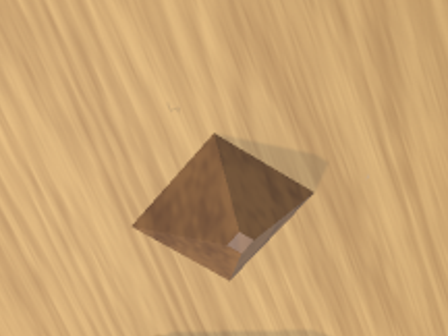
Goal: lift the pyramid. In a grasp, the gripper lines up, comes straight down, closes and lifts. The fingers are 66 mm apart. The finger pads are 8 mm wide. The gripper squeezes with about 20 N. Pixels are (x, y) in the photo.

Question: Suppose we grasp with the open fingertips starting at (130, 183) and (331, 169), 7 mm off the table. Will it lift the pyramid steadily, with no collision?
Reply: No.
